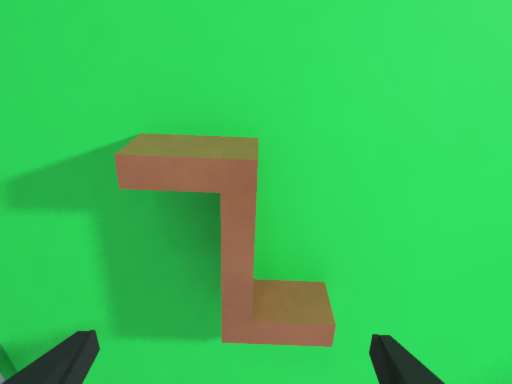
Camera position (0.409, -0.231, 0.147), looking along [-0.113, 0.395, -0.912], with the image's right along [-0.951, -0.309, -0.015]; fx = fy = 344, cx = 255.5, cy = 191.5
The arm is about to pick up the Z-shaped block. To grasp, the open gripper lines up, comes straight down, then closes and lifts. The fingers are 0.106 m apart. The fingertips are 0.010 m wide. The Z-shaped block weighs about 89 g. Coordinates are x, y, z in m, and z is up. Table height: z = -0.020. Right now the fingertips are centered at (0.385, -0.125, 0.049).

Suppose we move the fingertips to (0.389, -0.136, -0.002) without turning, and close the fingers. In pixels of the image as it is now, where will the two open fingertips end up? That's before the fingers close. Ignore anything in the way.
(136, 243) and (344, 245)

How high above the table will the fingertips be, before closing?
0.018 m

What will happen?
It's held firmly, and lifts cleanly.
